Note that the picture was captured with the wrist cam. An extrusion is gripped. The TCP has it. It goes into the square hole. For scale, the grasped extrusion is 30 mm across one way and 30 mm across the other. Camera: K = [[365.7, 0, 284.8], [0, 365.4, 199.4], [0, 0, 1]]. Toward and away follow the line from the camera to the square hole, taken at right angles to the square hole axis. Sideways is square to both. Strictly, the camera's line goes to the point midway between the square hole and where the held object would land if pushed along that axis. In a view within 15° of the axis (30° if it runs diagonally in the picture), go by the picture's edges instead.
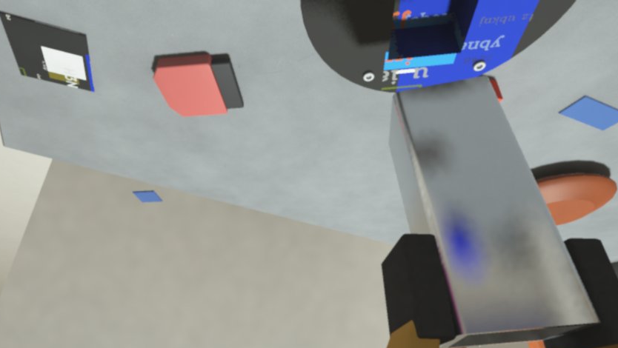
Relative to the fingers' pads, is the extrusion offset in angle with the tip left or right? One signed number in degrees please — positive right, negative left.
-4
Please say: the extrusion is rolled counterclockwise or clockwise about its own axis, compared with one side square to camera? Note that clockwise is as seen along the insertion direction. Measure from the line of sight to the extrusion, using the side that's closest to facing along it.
Clockwise
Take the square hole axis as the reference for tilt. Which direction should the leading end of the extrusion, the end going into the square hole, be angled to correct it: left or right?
right
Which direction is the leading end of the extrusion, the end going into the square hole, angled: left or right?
left
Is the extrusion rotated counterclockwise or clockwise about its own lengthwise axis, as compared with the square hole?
Counterclockwise
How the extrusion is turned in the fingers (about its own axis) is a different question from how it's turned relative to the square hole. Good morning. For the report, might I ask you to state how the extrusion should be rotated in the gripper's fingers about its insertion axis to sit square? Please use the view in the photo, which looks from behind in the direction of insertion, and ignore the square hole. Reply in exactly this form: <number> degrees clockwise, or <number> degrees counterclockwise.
13 degrees clockwise
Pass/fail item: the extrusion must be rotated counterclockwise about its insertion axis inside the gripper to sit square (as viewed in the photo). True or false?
False
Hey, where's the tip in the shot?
(433, 114)
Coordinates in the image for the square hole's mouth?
(431, 25)
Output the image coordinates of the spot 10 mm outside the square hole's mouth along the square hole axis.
(435, 42)
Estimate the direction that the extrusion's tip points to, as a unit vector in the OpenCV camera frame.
[-0.06, -0.87, 0.48]
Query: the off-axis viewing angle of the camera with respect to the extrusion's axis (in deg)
53
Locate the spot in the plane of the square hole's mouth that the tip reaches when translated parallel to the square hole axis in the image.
(414, 32)
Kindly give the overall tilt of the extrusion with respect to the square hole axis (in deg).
4
